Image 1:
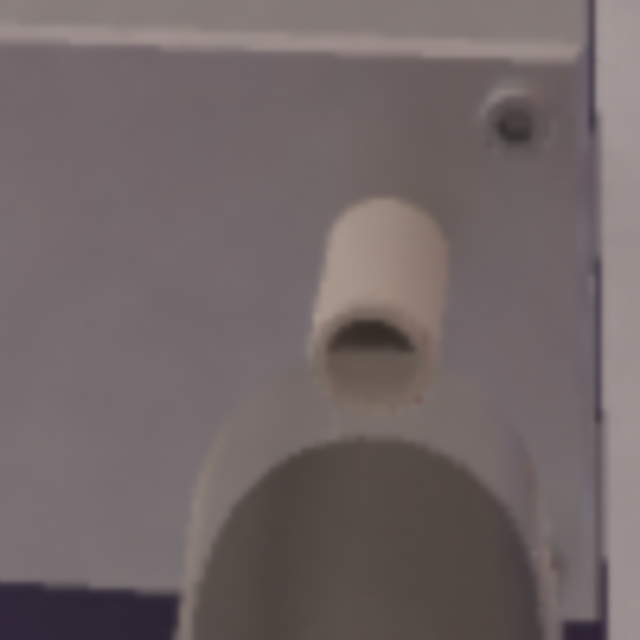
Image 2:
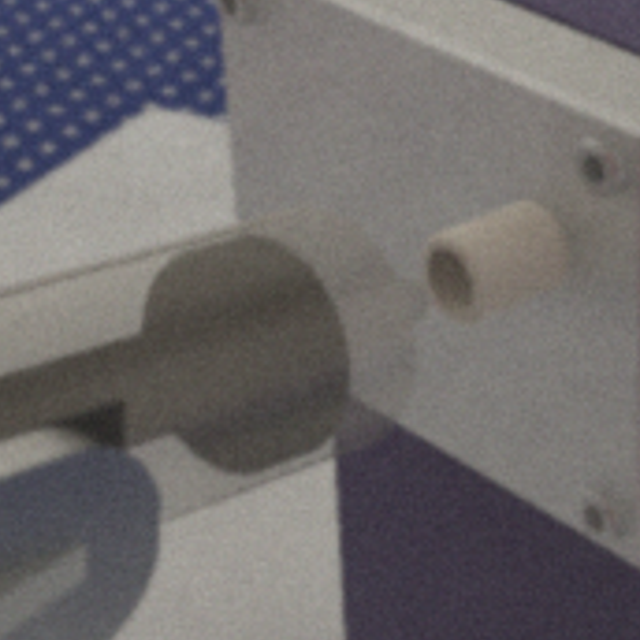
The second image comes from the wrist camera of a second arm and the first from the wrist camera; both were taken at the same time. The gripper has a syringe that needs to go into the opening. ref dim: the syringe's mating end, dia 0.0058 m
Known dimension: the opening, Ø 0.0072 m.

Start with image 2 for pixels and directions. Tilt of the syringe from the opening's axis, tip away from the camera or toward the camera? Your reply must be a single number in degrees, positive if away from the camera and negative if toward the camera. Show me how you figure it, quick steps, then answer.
If it were straight, the syringe would be seen about 57° from end-on
It's seen about 46° from end-on
Its back end leans 57 - 46 = 11° toward the camera, so its tip points away from the camera
Answer: 11
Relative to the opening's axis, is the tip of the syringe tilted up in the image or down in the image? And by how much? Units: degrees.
Down, 3 deg
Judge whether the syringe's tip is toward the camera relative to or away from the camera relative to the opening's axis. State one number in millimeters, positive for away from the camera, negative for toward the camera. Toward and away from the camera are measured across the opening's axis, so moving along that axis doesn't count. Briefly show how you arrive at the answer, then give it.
Image 2: tip at (412, 299), opening at (449, 281)
Image 1: tip at (367, 414), opening at (371, 361)
Let g be the gap along the axis, d the offset away from image 2's camera, and s the offset downward in image 2
s ≈ 0.3 mm
In image 2 it looks 4.1 mm out along the axis: 0.83 g + 0.56 d = 4.1
In image 1 it looks 0.3 mm across the axis (right is positive): -0.72 d + 0.7 s = 0.3
Solving: g = 5.0 mm, d = -0.1 mm
Answer: -0.1
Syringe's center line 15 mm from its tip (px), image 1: (368, 556)
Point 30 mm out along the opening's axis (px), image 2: (201, 382)
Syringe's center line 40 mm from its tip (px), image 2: (94, 404)
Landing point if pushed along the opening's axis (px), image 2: (451, 283)
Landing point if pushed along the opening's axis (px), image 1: (375, 362)
